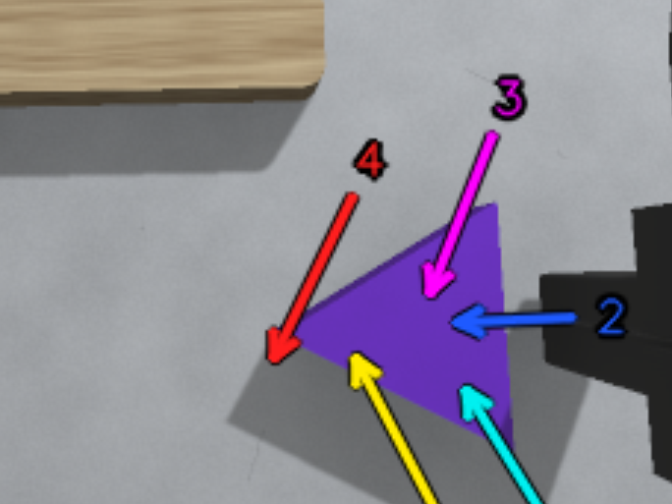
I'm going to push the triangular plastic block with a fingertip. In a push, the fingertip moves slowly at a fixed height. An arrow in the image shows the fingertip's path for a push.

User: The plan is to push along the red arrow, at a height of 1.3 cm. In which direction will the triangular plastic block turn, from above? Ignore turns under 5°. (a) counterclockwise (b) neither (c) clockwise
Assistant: a
